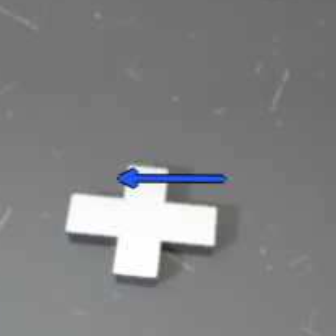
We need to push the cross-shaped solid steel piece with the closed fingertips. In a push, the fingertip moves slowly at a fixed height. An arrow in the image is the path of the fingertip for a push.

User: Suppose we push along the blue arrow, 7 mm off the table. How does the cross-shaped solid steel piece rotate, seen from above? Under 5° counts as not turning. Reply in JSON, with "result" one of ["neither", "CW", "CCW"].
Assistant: {"result": "CCW"}
